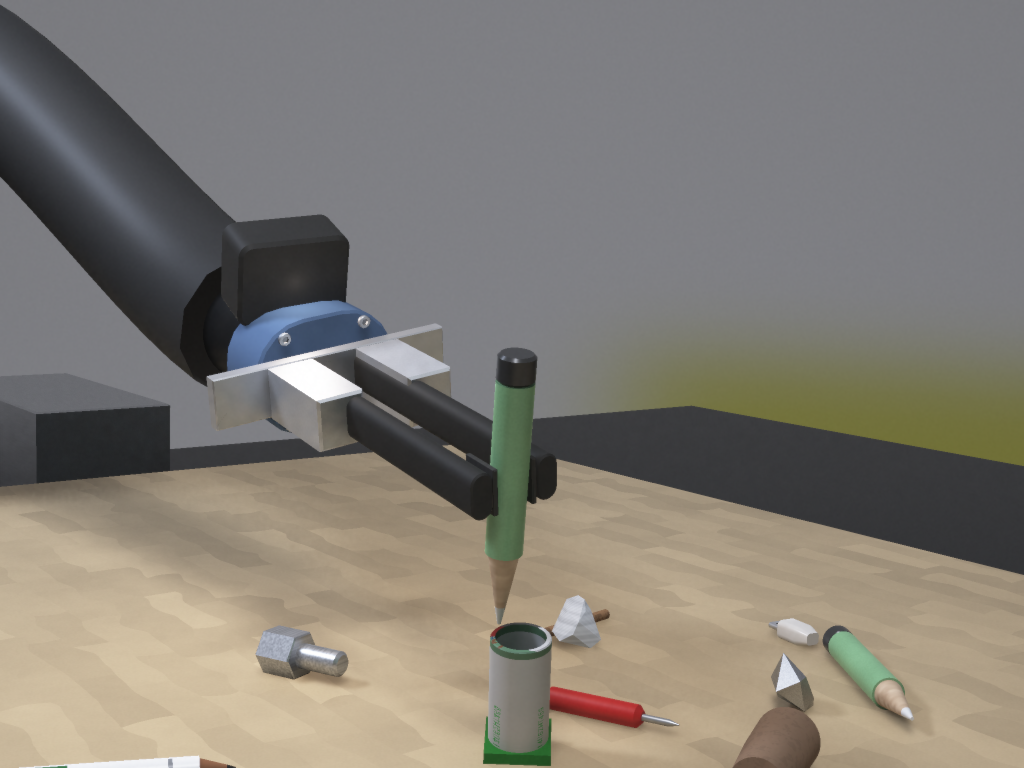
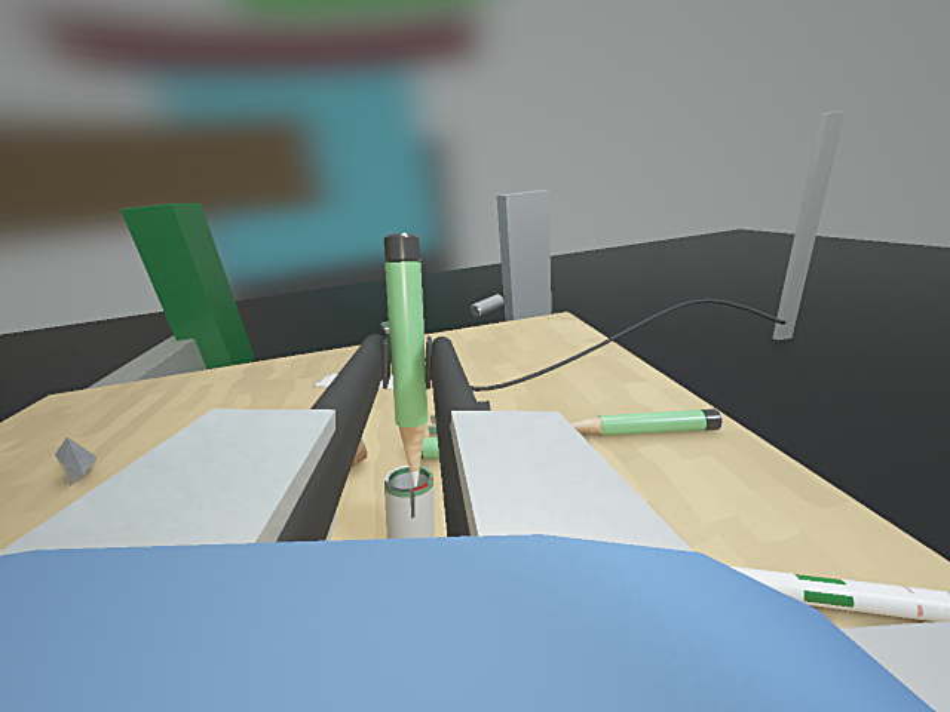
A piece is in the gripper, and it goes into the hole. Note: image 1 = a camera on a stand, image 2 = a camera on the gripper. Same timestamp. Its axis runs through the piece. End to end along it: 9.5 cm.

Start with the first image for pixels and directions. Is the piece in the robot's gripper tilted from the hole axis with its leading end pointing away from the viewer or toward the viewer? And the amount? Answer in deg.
0.7° away
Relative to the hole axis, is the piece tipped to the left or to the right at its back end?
Right
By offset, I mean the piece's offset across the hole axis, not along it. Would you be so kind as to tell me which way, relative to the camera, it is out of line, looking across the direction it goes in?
Away from the camera
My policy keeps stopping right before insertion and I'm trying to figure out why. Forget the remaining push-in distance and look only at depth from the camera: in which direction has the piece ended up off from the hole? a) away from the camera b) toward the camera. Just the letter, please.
a
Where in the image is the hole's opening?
(521,636)
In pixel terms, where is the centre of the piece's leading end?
(498,623)
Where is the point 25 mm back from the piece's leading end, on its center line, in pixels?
(503,556)
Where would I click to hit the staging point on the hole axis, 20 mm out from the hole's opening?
(522,582)
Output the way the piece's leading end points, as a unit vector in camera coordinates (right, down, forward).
[-0.06, 0.94, 0.35]
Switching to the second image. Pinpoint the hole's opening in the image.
(409,477)
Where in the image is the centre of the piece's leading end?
(415,485)
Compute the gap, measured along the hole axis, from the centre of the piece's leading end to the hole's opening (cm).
0.16
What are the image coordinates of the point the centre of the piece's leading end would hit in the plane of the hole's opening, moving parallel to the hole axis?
(415,489)
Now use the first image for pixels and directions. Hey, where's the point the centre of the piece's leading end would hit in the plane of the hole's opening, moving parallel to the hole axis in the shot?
(498,627)
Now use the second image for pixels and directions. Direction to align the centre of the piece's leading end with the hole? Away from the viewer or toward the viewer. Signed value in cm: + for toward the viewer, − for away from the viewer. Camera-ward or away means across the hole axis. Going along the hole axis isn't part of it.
-0.91
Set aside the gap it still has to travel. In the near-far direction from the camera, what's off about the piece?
It's too near the camera.
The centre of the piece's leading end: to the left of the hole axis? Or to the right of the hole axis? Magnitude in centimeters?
0.24 cm right
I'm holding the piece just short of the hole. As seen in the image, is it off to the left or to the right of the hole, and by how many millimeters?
To the right, 2.4 mm
